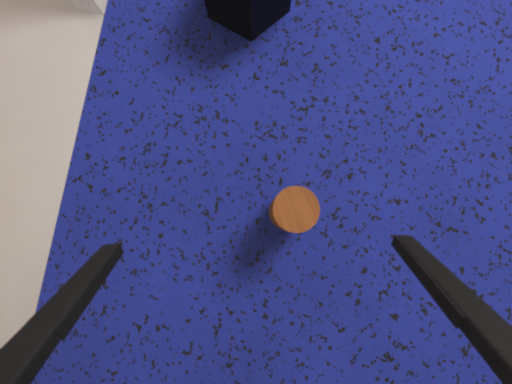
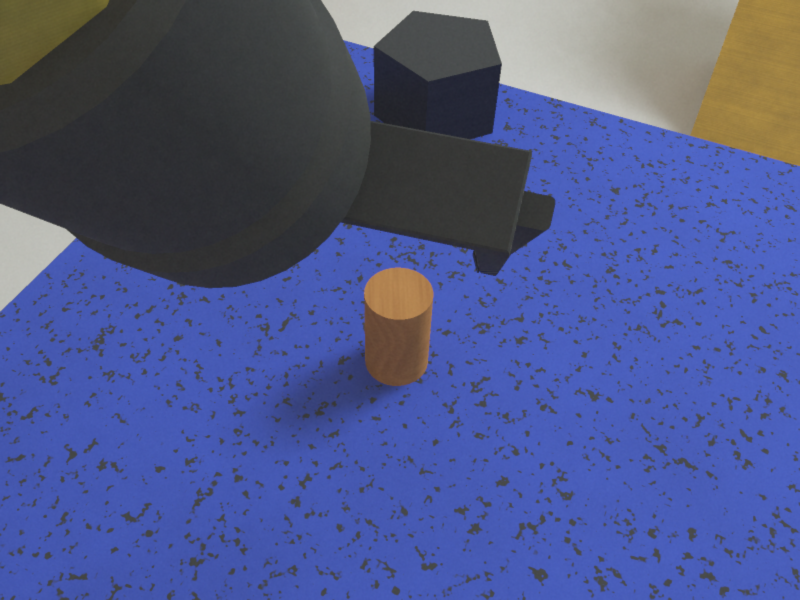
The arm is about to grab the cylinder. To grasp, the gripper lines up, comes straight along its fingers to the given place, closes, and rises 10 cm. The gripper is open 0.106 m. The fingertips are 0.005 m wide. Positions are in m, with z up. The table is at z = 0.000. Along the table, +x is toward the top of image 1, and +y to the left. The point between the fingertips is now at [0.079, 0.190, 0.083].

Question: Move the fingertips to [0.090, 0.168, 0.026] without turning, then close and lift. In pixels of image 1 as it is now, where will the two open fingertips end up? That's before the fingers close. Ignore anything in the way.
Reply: [208, 218] and [375, 213]

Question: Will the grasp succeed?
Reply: Yes.

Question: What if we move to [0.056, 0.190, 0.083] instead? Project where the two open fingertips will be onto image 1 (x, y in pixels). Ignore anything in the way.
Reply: [118, 309] and [396, 300]

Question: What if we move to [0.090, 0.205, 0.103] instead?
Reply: [39, 217] and [377, 207]

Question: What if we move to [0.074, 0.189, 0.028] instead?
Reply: [172, 245] and [343, 240]

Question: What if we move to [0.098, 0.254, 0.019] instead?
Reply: [83, 207] and [241, 203]

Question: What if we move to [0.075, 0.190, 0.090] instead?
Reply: [110, 258] and [404, 250]

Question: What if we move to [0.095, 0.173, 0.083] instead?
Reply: [167, 206] and [432, 198]
